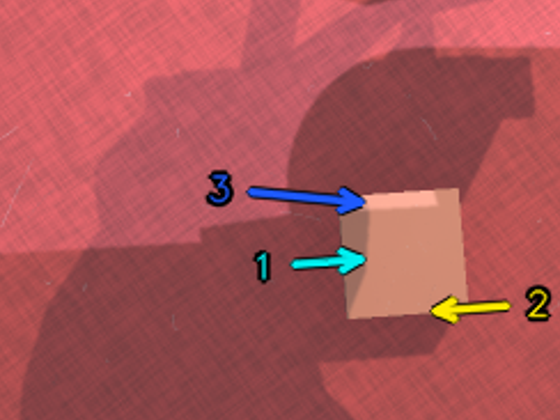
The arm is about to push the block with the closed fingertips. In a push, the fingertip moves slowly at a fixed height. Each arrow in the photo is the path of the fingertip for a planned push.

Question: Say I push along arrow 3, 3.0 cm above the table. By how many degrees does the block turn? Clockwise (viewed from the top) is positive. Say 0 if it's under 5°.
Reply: 16
